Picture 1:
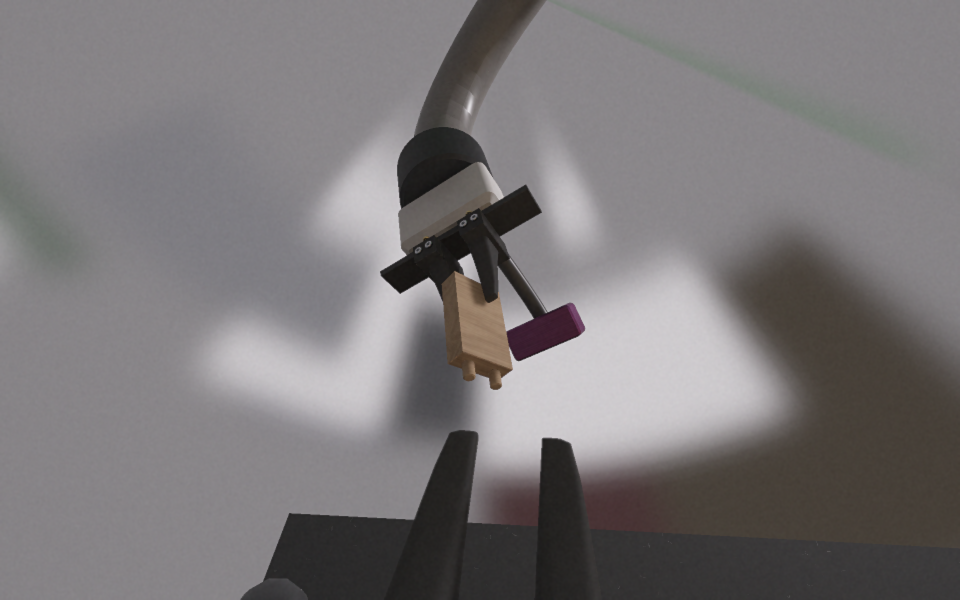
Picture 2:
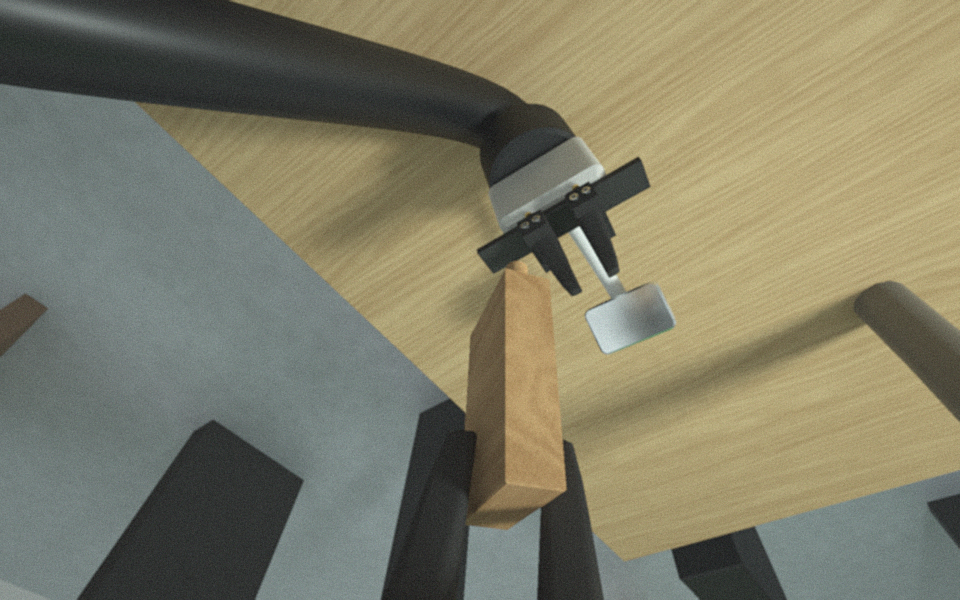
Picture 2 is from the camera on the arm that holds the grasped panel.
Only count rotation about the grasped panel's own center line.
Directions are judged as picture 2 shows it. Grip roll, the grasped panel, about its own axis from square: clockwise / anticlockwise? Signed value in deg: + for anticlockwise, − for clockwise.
-22.0
